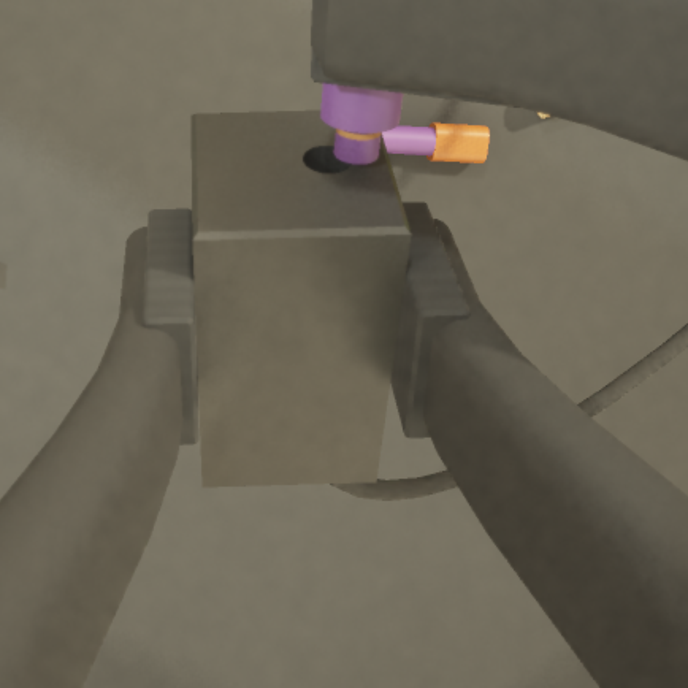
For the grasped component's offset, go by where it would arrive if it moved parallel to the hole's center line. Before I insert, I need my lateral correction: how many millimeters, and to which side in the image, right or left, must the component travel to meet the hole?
3.4 mm, left
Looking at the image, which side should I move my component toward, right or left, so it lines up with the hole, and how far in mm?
Left, 3.4 mm
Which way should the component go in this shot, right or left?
It should go left.
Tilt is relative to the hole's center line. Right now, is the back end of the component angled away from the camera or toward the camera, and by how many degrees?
Away from the camera, 11 degrees
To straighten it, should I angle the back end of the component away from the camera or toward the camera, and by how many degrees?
Toward the camera, 11 degrees
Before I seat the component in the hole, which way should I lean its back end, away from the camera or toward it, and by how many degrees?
Toward the camera, by 11 degrees.
